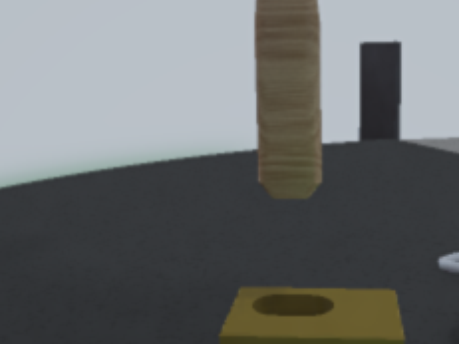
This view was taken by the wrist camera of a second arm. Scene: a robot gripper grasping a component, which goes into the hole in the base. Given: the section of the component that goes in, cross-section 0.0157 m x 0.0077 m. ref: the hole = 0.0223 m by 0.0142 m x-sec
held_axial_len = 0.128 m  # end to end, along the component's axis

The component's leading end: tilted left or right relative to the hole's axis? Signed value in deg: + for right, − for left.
0
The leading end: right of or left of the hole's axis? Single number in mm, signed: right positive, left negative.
0
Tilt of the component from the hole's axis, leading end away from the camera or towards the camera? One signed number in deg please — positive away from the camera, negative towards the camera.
0
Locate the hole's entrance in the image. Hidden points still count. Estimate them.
(292, 304)
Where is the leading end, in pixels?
(290, 196)
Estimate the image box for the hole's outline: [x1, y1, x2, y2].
[251, 294, 333, 316]
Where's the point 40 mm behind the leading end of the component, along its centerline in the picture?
(287, 36)
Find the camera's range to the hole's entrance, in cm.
15.3 cm
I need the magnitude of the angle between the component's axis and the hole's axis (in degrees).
0 degrees
